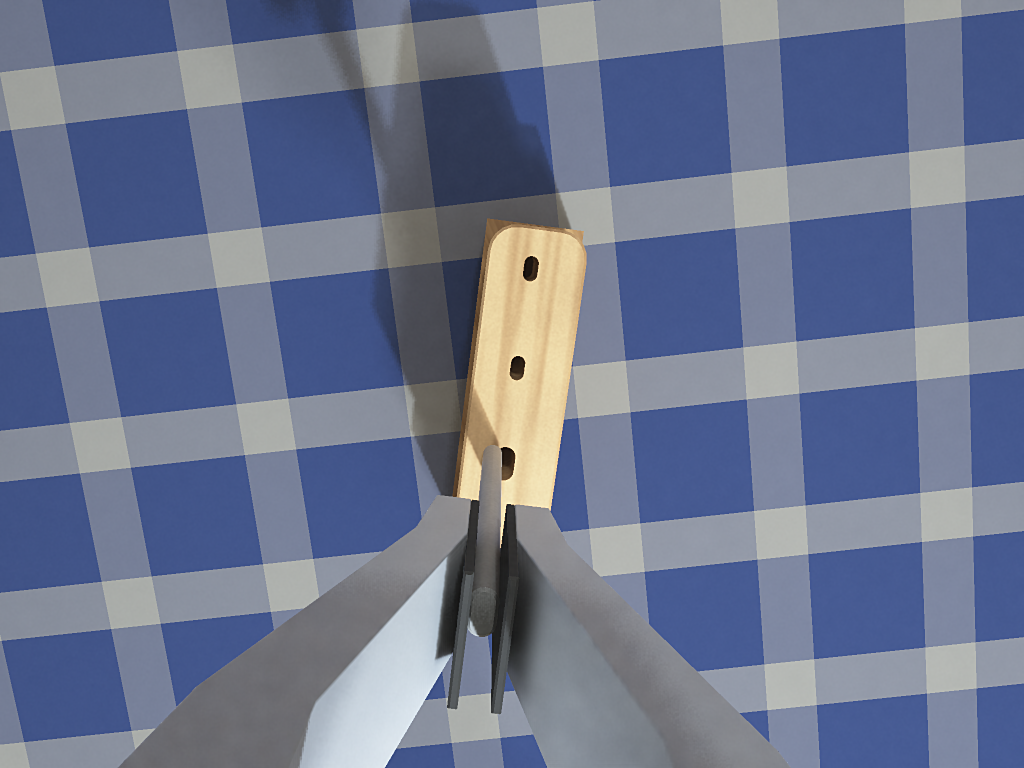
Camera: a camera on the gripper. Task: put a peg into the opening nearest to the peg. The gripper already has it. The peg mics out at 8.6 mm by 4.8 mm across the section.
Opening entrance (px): (504, 463)
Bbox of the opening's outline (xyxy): [493, 447, 515, 480]
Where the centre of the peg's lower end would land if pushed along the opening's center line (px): (491, 459)

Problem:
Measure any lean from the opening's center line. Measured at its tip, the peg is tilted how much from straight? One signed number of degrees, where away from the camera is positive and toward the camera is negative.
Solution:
-2°

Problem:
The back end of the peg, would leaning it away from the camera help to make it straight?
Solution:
No

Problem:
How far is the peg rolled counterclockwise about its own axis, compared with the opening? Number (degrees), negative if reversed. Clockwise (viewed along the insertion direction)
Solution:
0

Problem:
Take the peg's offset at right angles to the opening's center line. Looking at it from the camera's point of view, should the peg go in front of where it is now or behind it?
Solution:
behind
